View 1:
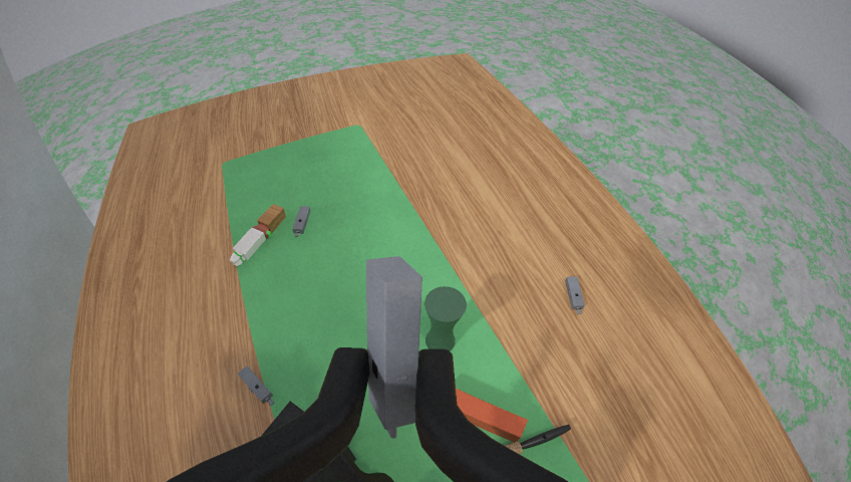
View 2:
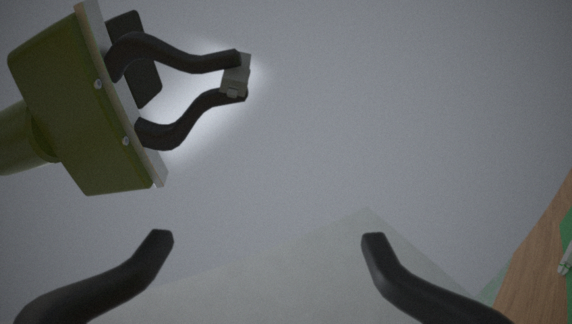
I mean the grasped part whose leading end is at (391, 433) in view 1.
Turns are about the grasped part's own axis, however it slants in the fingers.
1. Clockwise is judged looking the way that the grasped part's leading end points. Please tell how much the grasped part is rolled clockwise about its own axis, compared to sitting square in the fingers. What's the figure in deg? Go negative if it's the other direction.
-25

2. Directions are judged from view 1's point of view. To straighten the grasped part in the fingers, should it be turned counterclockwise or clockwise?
clockwise

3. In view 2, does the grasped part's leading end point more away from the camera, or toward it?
toward

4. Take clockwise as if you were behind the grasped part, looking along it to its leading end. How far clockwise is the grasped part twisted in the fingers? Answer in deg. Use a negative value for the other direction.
-25
